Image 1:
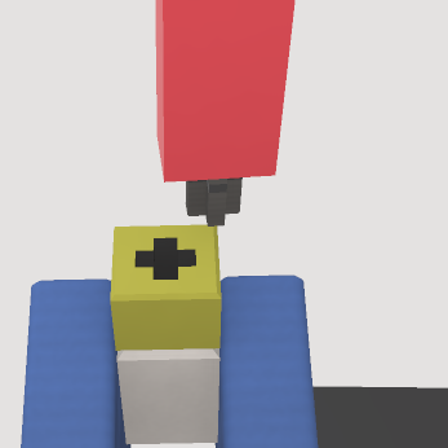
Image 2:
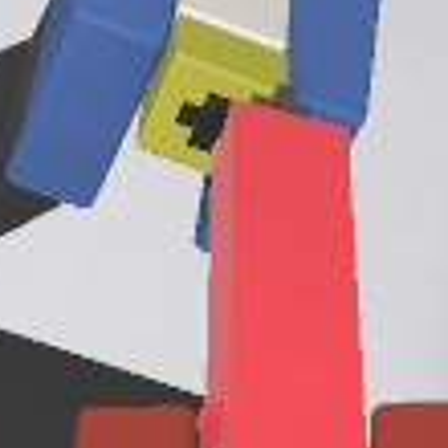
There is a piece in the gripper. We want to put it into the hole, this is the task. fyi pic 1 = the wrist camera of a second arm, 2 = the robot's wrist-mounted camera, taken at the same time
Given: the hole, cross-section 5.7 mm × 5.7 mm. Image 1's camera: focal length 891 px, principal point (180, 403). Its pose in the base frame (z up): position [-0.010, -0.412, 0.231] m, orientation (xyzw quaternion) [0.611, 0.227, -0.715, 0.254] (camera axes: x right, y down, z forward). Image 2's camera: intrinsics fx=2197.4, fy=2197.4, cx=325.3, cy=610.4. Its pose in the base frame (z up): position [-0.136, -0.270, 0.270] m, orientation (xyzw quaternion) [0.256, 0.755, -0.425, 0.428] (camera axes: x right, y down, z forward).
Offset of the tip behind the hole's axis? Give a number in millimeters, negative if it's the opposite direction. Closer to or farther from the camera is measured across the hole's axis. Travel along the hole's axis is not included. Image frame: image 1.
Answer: 5

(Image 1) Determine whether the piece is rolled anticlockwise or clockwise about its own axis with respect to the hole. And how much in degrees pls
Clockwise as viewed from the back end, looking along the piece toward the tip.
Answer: anticlockwise, 5°

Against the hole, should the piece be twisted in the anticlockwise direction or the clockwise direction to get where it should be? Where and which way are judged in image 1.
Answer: clockwise

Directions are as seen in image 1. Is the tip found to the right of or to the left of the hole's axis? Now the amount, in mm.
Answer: right, 4 mm

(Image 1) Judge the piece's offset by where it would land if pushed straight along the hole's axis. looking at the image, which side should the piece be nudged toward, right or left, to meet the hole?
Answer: left

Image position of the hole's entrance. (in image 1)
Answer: (165, 258)

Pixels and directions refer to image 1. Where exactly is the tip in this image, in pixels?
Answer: (212, 209)

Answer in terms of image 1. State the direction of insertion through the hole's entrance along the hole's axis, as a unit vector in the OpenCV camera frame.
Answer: [0.02, 0.62, 0.79]

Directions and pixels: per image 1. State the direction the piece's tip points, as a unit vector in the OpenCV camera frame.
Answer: [-0.01, 0.62, 0.79]

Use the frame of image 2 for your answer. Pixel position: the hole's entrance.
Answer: (210, 122)

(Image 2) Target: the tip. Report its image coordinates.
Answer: (278, 108)

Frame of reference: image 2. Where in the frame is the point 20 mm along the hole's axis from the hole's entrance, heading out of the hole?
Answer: (200, 255)

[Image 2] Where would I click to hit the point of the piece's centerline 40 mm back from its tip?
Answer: (283, 404)

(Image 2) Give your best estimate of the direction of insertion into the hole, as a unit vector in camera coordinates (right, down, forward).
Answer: [0.00, -0.69, 0.73]

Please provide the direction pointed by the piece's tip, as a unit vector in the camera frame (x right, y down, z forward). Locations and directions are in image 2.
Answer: [-0.02, -0.69, 0.72]

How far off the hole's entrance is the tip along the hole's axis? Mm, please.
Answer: 2 mm

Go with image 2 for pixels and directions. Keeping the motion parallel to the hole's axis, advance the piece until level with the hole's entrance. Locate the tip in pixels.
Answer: (278, 97)

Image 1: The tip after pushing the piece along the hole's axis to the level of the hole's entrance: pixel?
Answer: (212, 224)

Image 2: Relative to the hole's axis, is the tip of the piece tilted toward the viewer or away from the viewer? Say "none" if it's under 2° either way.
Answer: none
